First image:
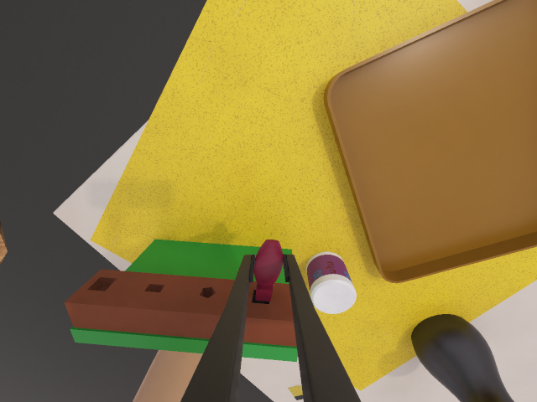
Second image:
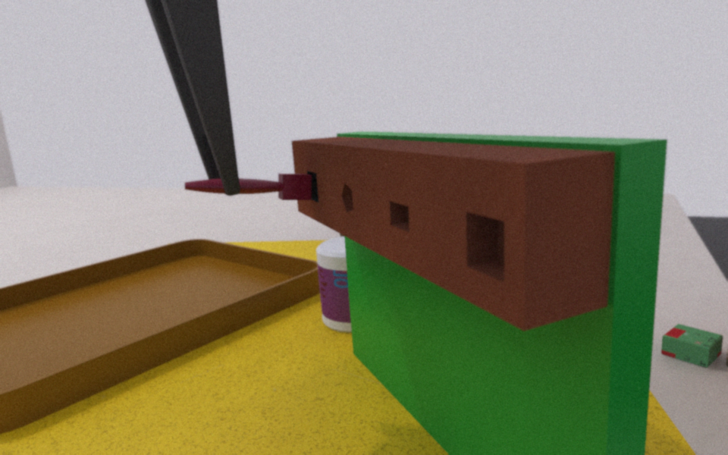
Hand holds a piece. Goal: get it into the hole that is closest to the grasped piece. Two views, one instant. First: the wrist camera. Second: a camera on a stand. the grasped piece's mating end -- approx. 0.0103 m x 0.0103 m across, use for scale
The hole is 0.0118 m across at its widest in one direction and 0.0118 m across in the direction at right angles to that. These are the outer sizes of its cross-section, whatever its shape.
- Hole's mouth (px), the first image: [261, 296]
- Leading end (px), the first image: [263, 294]
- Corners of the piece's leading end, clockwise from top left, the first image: [256, 288], [270, 289], [270, 301], [255, 300]
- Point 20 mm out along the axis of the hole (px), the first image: [262, 273]
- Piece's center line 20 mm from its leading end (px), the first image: [266, 274]
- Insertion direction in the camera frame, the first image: [-0.05, 0.92, 0.38]
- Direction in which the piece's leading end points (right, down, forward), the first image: [-0.13, 0.86, 0.49]
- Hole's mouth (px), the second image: [312, 186]
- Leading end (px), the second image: [308, 186]
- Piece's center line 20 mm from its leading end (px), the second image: [260, 186]
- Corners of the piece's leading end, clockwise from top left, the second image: [306, 174], [311, 175], [311, 199], [305, 197]
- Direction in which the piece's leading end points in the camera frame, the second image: [0.94, -0.02, 0.33]
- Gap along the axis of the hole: 1.5 mm
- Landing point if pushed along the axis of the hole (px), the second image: [312, 186]
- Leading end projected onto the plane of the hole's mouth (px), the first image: [262, 296]
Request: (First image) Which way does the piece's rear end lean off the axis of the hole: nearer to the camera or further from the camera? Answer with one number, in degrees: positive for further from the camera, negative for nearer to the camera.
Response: -7
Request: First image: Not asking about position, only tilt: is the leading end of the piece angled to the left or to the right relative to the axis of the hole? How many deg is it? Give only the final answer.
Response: Left, 5 degrees
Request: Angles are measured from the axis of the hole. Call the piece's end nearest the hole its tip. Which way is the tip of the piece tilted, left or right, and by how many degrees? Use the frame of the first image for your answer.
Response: Left, 5 degrees
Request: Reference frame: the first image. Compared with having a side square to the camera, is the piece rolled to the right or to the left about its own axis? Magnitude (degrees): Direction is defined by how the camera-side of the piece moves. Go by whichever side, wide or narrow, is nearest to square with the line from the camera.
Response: Right, 7 degrees
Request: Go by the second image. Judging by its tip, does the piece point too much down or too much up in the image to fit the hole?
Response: down
